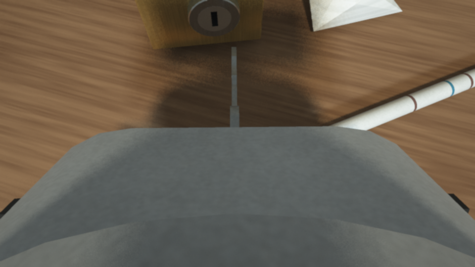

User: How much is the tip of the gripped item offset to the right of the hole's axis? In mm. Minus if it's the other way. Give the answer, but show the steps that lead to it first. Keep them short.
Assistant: Leading end at (233, 48), hole at (214, 19)
Gap along the axis ≈ 12.5 mm
Pushed straight in, it lands at (230, 23)
Its miss has a component of 15.2 px to the right
Scale that way ≈ 2.52 px/mm
Offset = 15.2 / 2.52 = 6.0 mm
So: +6.0

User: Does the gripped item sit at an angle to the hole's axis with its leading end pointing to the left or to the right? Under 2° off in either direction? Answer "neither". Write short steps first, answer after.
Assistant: Leading end at (233, 48)
30 mm back along its center line: (234, 118)
If it were straight, that would be at (243, 117)
The difference has a component of 9.0 px to the left
At about 2.87 px/mm, that's 9.0 / 2.87 = 3.1 mm
Its rear end leans asin(3.1 / 30) = 6° that way, so its leading end points to the right
So: Right

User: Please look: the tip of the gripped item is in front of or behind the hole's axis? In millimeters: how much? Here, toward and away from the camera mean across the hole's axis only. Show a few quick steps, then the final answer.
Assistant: Leading end at (233, 48), hole at (214, 19)
Gap along the axis ≈ 12.5 mm
Pushed straight in, it lands at (230, 23)
Its miss has a component of 6.7 px away from the viewer
Scale that way ≈ 1.83 px/mm
Offset = 6.7 / 1.83 = 3.7 mm
So: Behind, 3.7 mm
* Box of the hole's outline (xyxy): [210, 11, 218, 26]
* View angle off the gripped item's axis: 51°
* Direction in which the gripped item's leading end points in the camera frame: [-0.01, -0.91, 0.41]
